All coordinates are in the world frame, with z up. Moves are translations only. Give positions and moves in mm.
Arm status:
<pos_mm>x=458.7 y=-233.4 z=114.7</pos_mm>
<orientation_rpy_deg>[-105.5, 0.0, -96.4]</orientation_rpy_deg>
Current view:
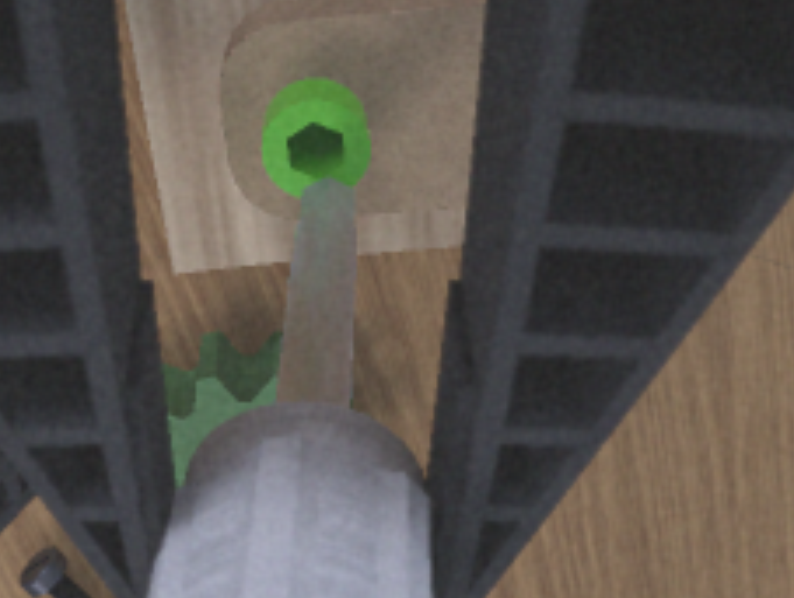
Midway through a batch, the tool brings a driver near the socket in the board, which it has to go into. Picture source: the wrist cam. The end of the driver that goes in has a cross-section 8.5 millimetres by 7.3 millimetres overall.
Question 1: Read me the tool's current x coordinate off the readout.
458.7 mm
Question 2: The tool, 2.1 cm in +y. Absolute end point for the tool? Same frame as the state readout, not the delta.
x=458.7 y=-212.4 z=114.7
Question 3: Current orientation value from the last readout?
[-105.5, 0.0, -96.4]
